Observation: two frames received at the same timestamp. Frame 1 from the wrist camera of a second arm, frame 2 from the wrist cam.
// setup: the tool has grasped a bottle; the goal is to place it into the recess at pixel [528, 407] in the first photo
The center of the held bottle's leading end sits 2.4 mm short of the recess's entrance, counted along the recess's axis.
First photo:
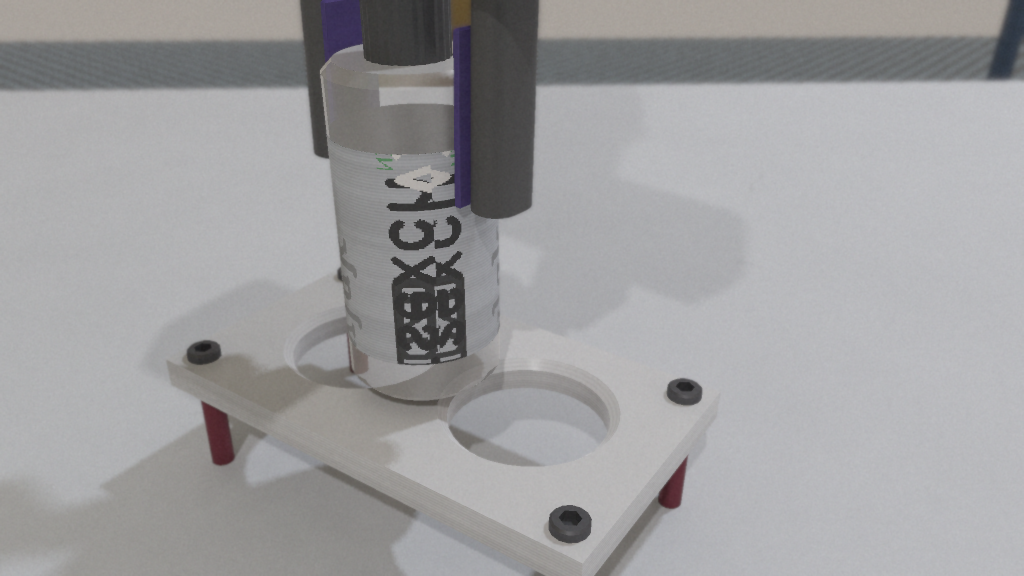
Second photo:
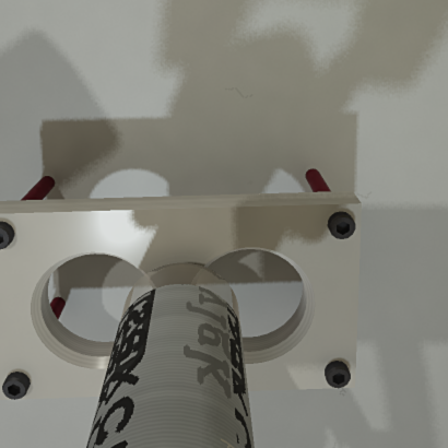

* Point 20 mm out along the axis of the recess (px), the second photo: (68,387)
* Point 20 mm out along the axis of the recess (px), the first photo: (531,317)
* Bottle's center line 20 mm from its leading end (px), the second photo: (176,386)
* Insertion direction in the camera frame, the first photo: [-0.01, 0.87, 0.49]
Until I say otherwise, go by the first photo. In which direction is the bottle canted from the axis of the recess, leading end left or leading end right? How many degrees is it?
1.1° right
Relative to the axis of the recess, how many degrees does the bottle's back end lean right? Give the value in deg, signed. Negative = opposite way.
-1.1
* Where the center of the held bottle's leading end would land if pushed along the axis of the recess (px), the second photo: (182,302)
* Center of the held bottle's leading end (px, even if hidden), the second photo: (181,309)
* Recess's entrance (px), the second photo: (96,311)
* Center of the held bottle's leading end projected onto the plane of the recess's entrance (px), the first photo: (427,373)
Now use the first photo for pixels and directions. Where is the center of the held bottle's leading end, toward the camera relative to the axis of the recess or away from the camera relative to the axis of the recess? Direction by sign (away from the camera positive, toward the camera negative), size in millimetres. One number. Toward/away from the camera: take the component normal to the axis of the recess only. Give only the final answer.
12.0
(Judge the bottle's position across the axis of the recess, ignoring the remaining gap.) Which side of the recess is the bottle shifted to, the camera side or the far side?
The far side, 12.0 mm.
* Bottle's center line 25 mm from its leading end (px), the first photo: (420,252)
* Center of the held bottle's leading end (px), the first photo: (426,363)
